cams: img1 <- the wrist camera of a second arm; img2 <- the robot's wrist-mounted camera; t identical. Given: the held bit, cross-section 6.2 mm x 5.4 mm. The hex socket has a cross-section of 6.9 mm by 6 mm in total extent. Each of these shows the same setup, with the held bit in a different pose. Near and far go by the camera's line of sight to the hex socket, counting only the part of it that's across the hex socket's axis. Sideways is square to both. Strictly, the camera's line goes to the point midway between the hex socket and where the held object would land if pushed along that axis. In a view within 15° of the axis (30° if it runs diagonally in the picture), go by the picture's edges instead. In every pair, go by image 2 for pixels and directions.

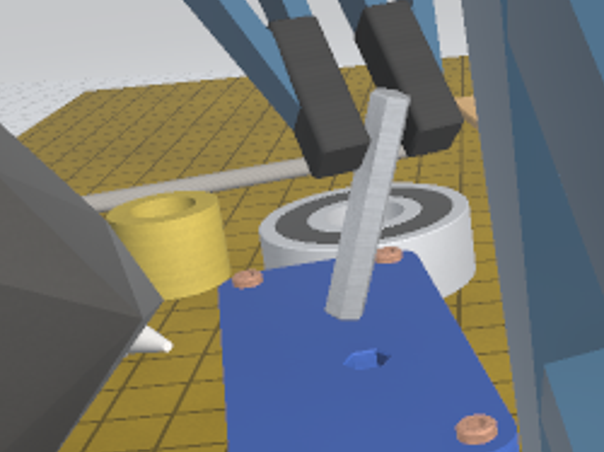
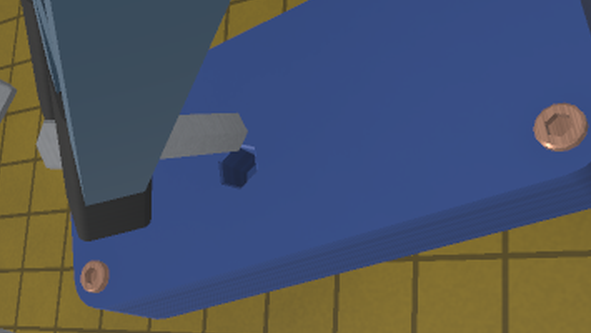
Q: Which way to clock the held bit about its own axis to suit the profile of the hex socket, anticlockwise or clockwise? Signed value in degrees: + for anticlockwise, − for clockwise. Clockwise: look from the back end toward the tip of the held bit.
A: -10
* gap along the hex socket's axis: 7 mm

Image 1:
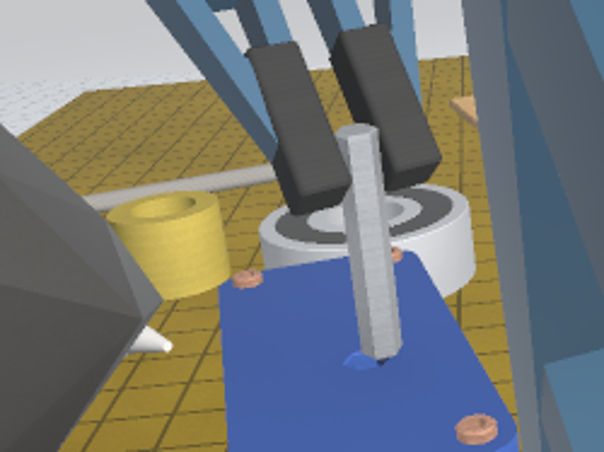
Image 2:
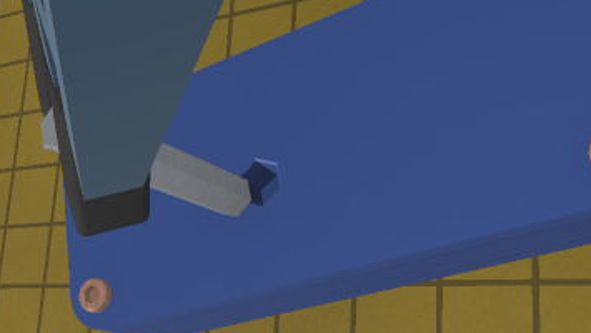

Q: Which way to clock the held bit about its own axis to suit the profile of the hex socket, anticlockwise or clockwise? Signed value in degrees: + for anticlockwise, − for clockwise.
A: -3
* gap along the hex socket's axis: 2 mm

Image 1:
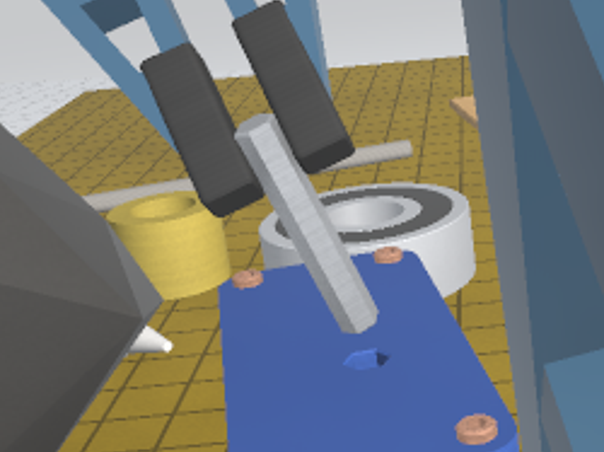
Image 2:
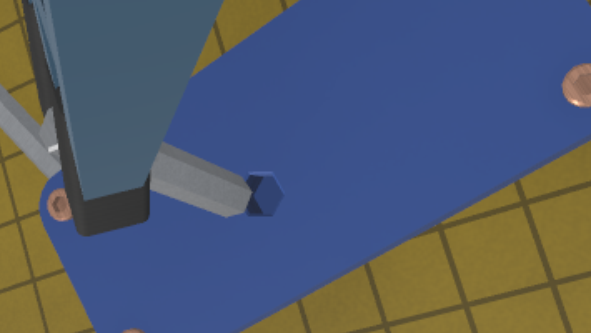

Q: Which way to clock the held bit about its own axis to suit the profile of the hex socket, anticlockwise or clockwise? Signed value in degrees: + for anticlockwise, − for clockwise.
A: -11
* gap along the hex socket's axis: 7 mm

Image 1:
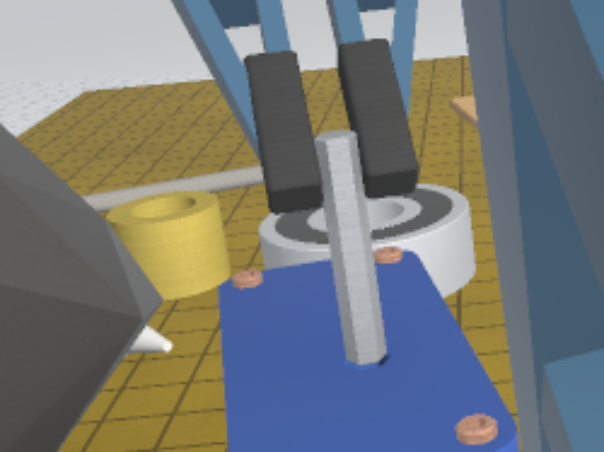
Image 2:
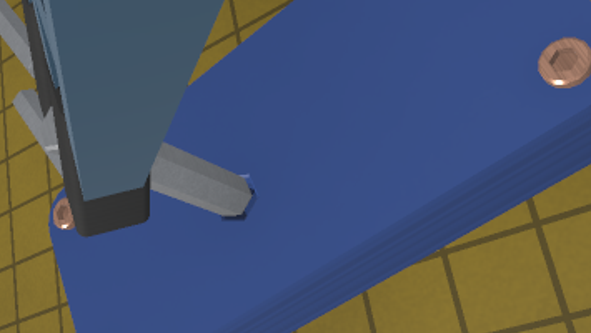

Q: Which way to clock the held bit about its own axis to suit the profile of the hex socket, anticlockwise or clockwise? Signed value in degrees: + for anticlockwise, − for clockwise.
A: 0
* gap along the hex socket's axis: 0 mm
